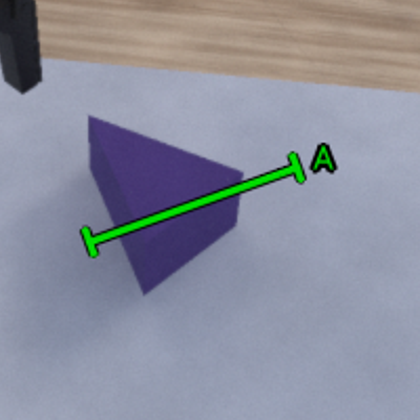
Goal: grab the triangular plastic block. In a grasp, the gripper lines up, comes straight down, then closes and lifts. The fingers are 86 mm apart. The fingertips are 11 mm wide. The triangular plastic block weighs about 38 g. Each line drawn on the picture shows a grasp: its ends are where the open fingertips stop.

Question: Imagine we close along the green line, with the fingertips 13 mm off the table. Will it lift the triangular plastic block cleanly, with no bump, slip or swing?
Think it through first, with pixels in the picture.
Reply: Open fingertips: (89, 242) and (296, 167)
Way in: clear.
The fingers overlap it by 18 mm from their tips.
Width at the pads: 43 mm
Once gripped, the pads press on it head-on.
Weight: about 38 g
Center of mass: (156, 201), 8 mm horizontally from the middle of where it's gripped
The pads can hold that.
Answer: Yes.
